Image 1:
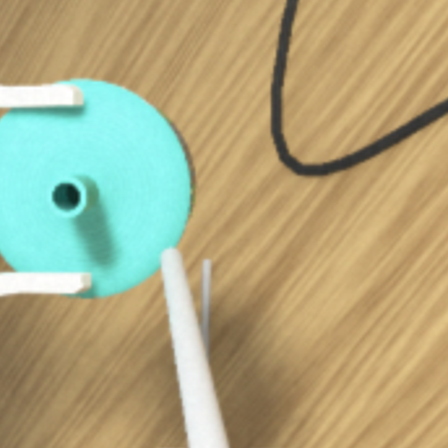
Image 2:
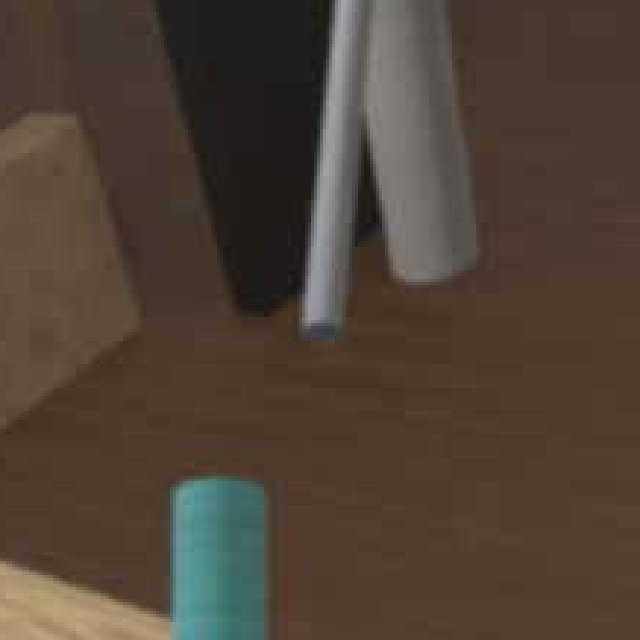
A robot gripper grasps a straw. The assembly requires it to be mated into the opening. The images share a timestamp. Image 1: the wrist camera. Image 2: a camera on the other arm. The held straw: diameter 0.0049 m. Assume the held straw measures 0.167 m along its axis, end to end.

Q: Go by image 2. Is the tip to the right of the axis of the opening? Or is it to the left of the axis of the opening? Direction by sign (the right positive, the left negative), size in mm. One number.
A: 11.6
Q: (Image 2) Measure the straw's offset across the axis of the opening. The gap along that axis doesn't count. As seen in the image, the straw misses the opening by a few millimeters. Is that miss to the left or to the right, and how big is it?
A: To the right, 11.6 mm
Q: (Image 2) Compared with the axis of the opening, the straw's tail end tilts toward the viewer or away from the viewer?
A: Away
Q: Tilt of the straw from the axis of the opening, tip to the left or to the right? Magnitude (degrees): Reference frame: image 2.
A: 5° left
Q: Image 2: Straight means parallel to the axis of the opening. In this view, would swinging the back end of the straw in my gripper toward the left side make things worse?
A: No
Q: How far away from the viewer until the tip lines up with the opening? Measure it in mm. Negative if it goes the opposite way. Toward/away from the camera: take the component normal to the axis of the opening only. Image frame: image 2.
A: -26.3
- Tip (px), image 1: [171, 259]
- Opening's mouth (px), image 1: [66, 196]
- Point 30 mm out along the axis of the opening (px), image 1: [50, 201]
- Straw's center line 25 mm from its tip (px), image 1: [175, 281]
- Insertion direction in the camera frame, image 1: [0.00, -0.25, 0.97]
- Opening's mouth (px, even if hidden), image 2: [220, 494]
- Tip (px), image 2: [322, 331]
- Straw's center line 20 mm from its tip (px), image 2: [336, 190]
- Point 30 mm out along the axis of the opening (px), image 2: [222, 227]
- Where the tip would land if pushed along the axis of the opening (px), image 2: [323, 565]
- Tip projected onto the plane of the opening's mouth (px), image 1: [176, 249]
